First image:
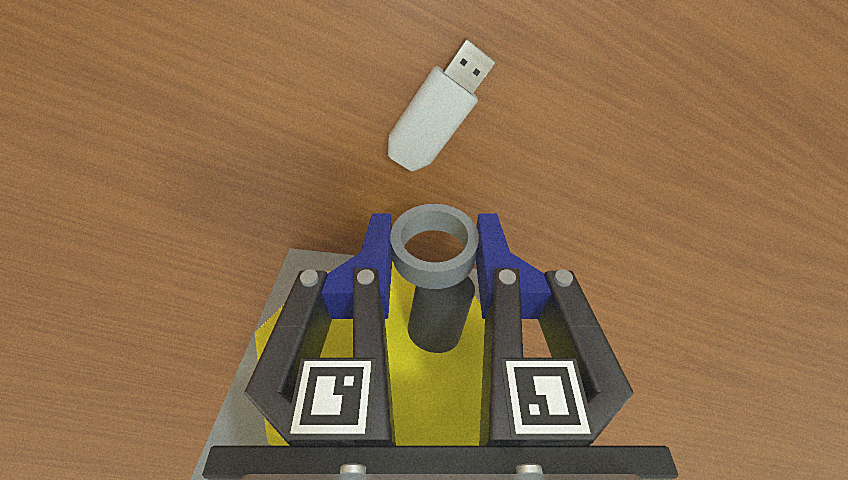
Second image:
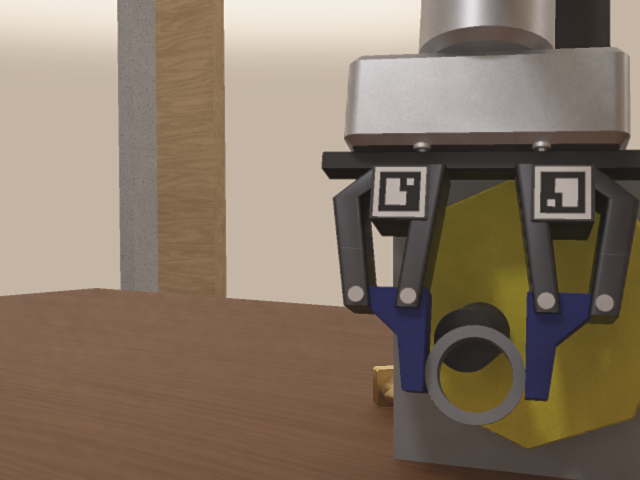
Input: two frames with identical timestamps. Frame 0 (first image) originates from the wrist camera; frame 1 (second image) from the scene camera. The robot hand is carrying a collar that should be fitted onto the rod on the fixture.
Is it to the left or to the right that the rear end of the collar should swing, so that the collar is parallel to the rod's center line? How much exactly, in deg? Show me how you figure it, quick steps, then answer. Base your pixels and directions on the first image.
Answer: Leading end at (433, 254)
10 mm back along its center line: (434, 234)
If it were straight, that would be at (439, 229)
The difference has a component of 3.3 px to the left
At about 3.18 px/mm, that's 3.3 / 3.18 = 1.0 mm
Its rear end leans asin(1.0 / 10) = 6° that way, so its leading end points to the right
So: 6° right
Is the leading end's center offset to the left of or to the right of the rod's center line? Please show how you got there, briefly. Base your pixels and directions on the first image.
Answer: Leading end at (433, 254), rod at (446, 284)
Gap along the axis ≈ 4.2 mm
Pushed straight on, it lands at (431, 263)
Its miss has a component of 18.7 px to the left
Scale that way ≈ 3.05 px/mm
Offset = 18.7 / 3.05 = 6.1 mm
So: Left
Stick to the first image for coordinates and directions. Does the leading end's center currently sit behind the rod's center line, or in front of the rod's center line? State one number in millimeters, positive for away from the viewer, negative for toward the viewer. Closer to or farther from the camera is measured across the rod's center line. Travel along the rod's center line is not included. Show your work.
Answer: The first image: leading end at (433, 254), rod at (446, 284)
The second image: leading end at (476, 376), rod at (464, 340)
Let g be the gap along the axis, d the offset away from the first image's camera, and s the offset to the right in the first image
s ≈ -6.1 mm
In the first image it looks 8.6 mm out along the axis: 0.75 g + 0.66 d + 0.02 s = 8.6
In the second image it looks 10.4 mm across the axis (down is positive): 0.7 d - 0.71 s = 10.4
Solving: g = 4.0 mm, d = 8.7 mm
So: 8.7
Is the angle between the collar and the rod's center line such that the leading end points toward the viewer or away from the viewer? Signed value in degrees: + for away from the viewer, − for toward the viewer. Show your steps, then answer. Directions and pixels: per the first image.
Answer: Leading end at (433, 254)
10 mm back along its center line: (434, 234)
If it were straight, that would be at (439, 229)
The difference has a component of 5.0 px toward the viewer
At about 1.78 px/mm, that's 5.0 / 1.78 = 2.8 mm
Its rear end leans asin(2.8 / 10) = 16° that way, so its leading end points away from the viewer
So: 16
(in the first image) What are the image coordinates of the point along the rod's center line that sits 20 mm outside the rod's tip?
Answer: (459, 233)
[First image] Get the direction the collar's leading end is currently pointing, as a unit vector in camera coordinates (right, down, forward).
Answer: [0.00, 0.63, 0.77]
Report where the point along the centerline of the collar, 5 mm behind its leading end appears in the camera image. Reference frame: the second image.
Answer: (475, 375)
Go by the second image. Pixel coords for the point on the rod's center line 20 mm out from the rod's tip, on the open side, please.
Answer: (448, 351)
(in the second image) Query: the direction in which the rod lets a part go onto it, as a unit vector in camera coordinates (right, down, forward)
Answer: [0.39, -0.02, 0.92]
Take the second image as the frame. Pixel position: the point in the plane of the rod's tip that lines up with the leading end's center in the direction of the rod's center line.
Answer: (479, 374)
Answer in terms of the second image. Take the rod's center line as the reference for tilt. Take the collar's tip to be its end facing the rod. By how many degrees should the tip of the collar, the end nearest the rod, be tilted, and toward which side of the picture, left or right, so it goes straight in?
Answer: 9° to the right
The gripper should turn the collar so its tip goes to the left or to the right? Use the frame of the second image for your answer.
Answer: So the tip goes to the right.
